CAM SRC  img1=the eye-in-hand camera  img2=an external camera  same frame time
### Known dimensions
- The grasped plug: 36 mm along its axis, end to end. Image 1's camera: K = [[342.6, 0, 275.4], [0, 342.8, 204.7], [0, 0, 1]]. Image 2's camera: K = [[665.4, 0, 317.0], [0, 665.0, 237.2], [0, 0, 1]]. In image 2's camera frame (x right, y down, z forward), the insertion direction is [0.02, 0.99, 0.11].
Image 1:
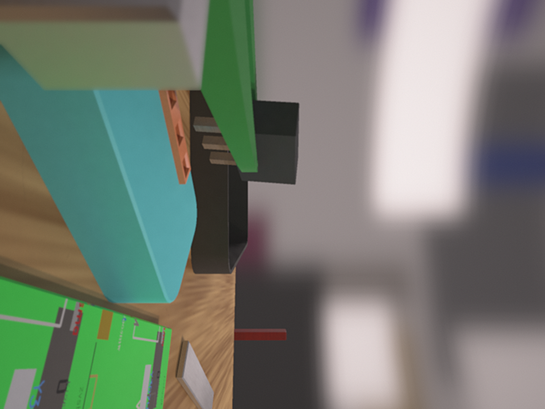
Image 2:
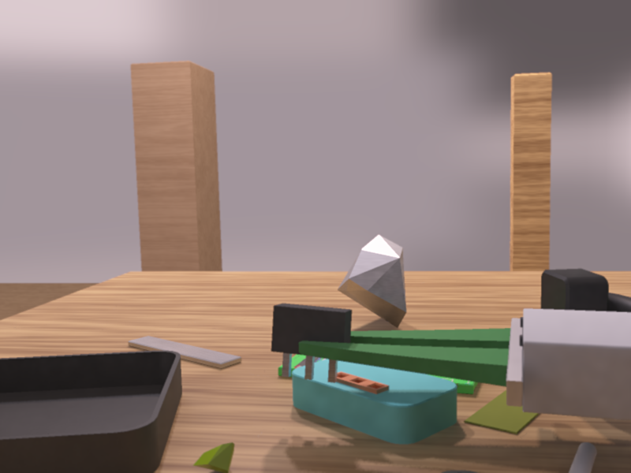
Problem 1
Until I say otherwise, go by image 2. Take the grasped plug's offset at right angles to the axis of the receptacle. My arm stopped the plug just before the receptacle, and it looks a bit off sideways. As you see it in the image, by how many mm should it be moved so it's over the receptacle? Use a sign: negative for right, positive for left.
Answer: -25 mm
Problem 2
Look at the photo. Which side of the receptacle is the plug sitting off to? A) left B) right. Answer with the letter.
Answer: A
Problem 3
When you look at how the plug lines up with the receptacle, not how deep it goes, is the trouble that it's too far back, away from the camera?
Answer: No
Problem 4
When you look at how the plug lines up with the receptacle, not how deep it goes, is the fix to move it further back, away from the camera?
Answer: Yes
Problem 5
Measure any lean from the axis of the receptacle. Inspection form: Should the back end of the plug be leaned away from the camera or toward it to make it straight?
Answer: The back end should be leaned 5.1° toward the camera.
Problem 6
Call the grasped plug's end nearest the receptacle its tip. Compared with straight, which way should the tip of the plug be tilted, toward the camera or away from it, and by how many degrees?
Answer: Away from the camera, 5.1°
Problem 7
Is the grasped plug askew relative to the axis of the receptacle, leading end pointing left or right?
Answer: Left
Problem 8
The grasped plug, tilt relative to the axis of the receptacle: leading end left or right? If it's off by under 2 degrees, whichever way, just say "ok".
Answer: Left
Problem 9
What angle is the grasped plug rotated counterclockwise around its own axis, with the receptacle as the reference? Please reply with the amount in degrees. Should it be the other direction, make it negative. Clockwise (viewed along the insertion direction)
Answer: 29.5
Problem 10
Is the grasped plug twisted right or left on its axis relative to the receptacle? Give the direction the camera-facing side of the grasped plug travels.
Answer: Right
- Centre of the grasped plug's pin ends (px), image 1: (204, 142)
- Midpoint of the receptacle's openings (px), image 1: (179, 132)
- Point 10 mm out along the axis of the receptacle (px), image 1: (211, 132)
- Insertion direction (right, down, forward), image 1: [-1.00, 0.00, 0.00]
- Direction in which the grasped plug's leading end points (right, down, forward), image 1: [-0.99, -0.08, 0.08]
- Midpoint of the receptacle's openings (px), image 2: (358, 380)
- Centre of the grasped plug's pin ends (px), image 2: (309, 378)
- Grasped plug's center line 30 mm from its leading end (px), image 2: (312, 318)
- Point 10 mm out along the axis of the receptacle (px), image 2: (357, 361)
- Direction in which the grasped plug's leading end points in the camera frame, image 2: [-0.05, 1.00, 0.02]
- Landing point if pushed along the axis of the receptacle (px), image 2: (309, 383)
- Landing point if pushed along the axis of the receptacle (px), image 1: (197, 142)
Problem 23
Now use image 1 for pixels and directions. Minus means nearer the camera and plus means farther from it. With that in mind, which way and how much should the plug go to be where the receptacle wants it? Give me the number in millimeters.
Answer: -25 mm
